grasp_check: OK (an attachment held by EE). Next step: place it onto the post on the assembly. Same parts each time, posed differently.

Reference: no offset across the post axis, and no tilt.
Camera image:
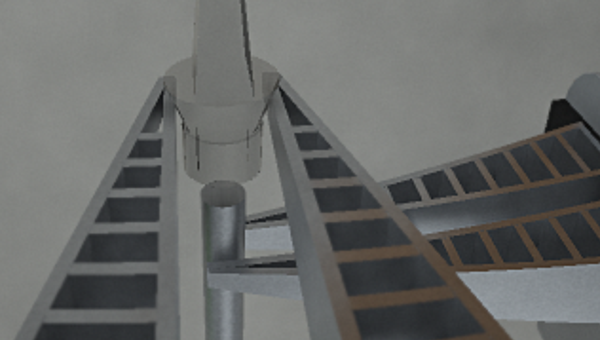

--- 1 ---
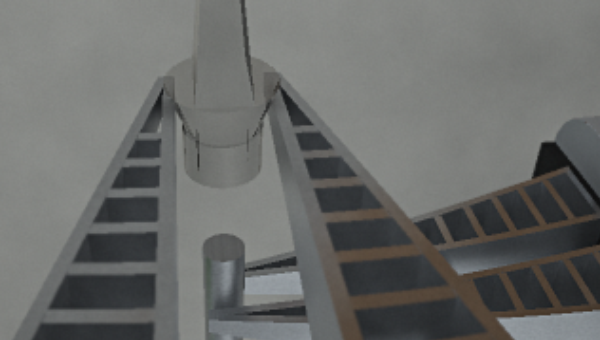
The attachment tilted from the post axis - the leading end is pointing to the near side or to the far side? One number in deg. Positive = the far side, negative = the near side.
+2.9
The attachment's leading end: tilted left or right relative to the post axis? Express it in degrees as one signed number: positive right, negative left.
+0.1
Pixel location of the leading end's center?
(222, 164)
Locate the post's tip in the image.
(223, 247)
